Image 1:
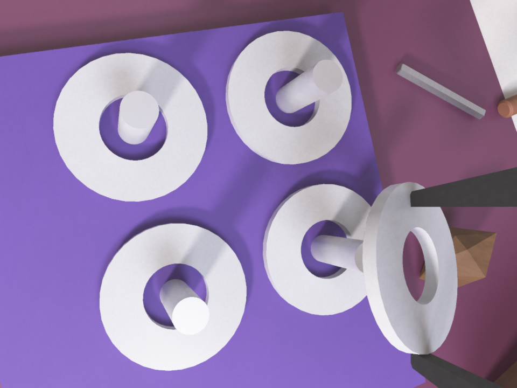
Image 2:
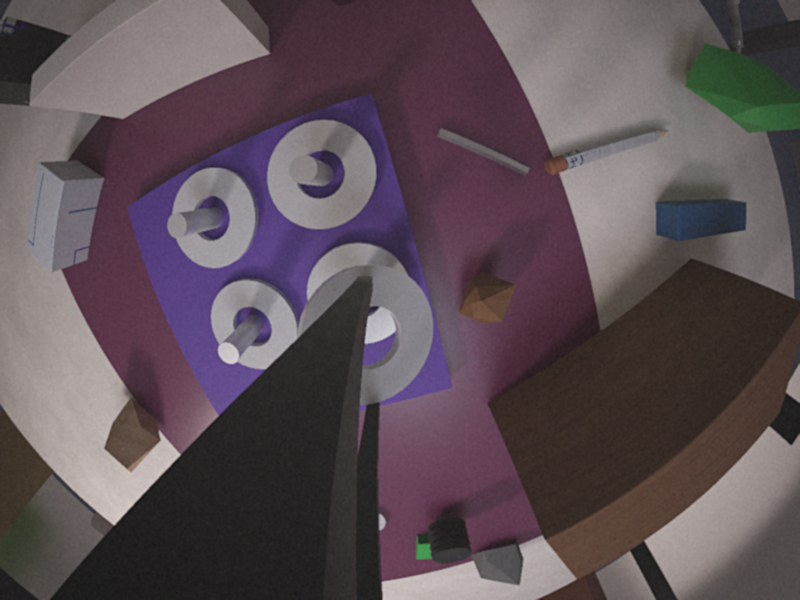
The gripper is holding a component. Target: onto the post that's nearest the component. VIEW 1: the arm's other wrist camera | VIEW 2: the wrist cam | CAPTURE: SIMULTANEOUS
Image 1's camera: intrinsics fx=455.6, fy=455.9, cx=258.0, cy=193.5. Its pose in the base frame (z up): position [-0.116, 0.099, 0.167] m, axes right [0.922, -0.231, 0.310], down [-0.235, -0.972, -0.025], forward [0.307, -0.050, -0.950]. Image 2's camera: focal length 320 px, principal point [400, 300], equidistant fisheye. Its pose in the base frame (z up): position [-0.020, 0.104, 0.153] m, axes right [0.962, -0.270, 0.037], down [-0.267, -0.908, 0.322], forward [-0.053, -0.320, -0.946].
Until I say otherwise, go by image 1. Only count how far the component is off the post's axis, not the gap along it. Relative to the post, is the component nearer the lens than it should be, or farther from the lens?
Farther
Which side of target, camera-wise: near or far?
Far.
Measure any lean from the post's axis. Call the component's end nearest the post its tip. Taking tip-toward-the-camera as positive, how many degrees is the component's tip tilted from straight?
25 degrees
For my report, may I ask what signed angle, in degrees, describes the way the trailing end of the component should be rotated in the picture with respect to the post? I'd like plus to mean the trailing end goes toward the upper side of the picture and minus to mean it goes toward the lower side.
-12°
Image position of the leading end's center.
[408, 265]
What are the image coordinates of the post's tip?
[369, 257]
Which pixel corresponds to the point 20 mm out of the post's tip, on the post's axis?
[408, 265]
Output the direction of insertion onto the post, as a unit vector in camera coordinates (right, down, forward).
[-0.31, 0.03, 0.95]
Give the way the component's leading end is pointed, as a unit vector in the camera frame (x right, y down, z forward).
[-0.70, 0.14, 0.70]
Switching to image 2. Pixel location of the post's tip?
[352, 319]
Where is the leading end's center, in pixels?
[367, 335]
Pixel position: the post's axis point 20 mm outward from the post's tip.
[346, 343]
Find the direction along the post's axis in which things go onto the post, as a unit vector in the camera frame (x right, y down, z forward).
[-0.04, -0.32, 0.95]
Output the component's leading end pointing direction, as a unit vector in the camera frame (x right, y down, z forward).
[-0.48, -0.15, 0.87]
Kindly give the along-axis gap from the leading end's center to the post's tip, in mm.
11
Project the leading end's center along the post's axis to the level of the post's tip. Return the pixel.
[369, 322]
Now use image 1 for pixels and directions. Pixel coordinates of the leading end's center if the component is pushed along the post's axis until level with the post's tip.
[386, 261]
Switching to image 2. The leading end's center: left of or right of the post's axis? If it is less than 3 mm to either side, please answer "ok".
right
